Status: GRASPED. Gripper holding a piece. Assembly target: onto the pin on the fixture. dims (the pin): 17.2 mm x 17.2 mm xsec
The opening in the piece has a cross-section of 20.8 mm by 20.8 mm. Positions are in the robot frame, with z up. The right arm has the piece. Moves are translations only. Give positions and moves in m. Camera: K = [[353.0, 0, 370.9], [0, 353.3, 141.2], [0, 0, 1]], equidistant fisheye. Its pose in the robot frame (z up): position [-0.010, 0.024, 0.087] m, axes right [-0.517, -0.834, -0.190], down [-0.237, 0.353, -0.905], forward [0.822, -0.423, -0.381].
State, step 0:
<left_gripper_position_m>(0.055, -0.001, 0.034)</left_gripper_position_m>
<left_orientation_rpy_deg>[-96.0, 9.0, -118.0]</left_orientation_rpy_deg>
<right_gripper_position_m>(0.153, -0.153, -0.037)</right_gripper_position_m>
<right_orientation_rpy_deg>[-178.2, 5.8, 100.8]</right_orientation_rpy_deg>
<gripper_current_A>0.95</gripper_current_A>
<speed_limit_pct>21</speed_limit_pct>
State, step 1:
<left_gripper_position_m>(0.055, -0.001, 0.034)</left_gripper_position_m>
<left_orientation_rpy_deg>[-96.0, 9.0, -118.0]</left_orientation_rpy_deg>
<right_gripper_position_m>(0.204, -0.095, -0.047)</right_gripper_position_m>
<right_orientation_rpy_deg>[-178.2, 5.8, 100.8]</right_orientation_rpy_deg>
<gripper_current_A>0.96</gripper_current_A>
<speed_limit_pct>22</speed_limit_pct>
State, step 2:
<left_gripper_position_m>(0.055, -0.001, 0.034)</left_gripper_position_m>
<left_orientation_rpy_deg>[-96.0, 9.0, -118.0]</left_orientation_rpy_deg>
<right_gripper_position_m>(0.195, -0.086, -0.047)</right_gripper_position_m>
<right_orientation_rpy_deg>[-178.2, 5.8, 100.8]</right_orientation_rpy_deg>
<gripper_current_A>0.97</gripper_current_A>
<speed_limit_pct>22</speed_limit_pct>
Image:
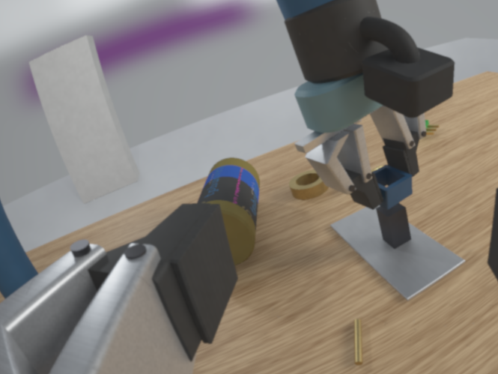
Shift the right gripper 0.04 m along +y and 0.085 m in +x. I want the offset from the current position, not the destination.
(0.085, 0.040, 0.000)
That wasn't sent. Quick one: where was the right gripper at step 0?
(0.153, -0.153, -0.037)
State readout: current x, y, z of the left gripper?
(0.055, -0.001, 0.034)
